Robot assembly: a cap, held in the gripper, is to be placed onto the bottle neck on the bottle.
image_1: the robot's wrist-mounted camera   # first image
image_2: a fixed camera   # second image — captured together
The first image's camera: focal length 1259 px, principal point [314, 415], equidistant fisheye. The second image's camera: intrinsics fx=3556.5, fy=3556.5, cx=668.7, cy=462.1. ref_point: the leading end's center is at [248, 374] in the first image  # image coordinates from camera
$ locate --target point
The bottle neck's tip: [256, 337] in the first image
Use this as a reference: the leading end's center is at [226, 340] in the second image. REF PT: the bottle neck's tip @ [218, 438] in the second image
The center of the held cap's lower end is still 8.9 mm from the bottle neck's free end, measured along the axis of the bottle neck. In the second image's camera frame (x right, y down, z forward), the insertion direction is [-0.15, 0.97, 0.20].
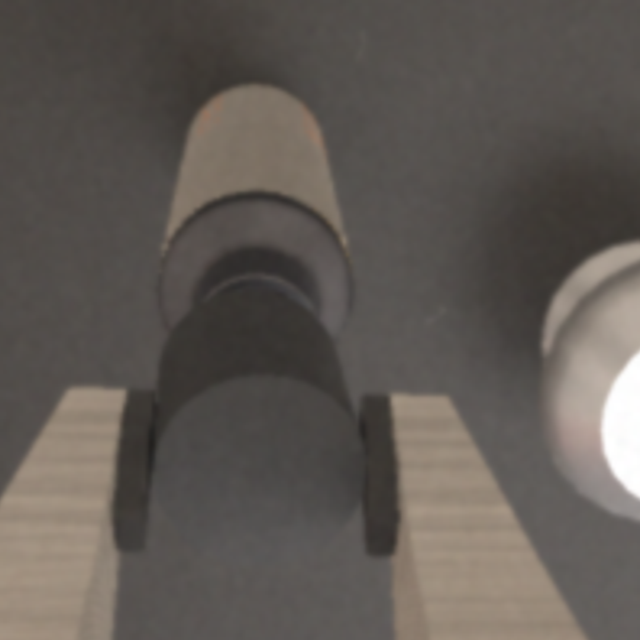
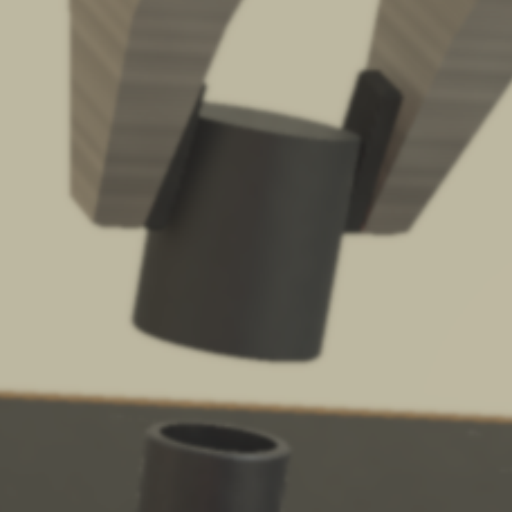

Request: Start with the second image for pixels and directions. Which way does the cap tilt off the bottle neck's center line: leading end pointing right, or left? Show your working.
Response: Leading end at [226, 340]
10 mm back along its center line: [245, 229]
If it were straight, that would be at [240, 229]
The difference has a component of 4.8 px right
At about 11.51 px/mm, that's 4.8 / 11.51 = 0.4 mm
Its back end leans asin(0.4 / 10) = 2° that way, so its leading end points left
=> Left

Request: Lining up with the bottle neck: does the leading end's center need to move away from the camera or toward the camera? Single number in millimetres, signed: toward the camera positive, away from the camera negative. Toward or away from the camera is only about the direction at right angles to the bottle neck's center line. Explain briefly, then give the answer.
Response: The second image: leading end at [226, 340], bottle neck at [218, 438]
The first image: leading end at [248, 374], bottle neck at [256, 337]
Let g be the gap along the axis, d the offset away from the second image's camera, and s the offset to the right in the second image
s ≈ -0.5 mm
In the second image it looks 8.6 mm out along the axis: 0.98 g + 0.22 d = 8.6
In the first image it looks 3.4 mm out along the axis: 0.37 g - 0.78 d + 0.5 s = 3.4
Solving: g = 8.9 mm, d = -0.5 mm
=> -0.5

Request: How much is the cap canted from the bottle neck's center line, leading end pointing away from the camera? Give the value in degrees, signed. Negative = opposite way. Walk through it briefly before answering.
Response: If it were straight, the cap would be seen about 79° from end-on
It's seen about 80° from end-on
Its back end leans 80 - 79 = 1° away from the camera, so its leading end points toward the camera
=> -1
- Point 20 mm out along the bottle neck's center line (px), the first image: [257, 423]
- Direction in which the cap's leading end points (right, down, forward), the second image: [-0.19, 0.97, 0.18]
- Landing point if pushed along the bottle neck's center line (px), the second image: [213, 438]
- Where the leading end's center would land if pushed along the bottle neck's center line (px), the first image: [249, 339]

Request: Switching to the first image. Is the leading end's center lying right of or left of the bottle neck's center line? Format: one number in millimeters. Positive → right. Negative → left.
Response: -0.7

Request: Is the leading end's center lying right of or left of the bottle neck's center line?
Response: Left
